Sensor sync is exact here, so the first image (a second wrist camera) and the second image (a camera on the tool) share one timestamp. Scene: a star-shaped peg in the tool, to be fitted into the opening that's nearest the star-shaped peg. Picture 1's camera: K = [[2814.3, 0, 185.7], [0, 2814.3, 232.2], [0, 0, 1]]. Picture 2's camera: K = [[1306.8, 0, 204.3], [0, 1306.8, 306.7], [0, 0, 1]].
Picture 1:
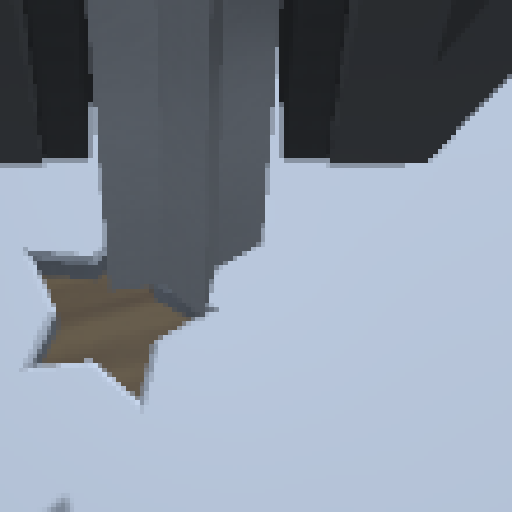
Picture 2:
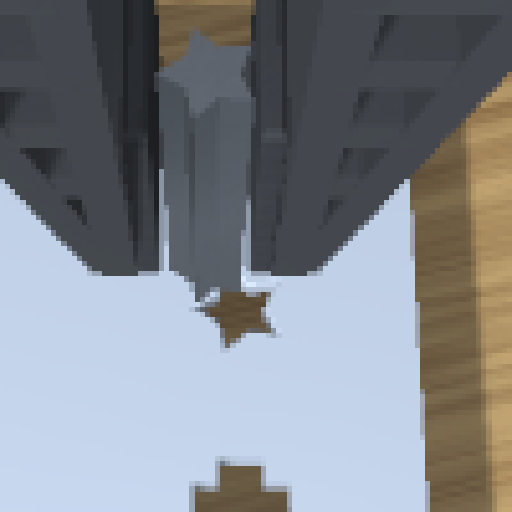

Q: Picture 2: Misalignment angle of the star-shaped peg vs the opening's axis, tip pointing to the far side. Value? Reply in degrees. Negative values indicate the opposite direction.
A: 0

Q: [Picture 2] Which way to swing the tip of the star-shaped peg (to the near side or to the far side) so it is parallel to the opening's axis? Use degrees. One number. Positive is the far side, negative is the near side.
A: 0

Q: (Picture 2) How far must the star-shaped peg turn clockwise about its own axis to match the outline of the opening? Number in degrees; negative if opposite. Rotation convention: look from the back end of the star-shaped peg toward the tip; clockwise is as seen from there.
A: 0
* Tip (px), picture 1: (178, 243)
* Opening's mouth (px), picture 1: (109, 310)
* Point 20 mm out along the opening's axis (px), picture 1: (98, 169)
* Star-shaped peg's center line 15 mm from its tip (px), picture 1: (177, 124)
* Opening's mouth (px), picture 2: (239, 307)
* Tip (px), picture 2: (208, 270)
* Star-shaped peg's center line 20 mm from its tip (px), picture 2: (209, 187)
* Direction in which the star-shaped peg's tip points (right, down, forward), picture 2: [0.00, 0.33, 0.94]
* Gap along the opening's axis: 0.0108 m
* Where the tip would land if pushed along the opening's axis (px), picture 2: (208, 305)
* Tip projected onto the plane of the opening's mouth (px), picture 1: (178, 313)
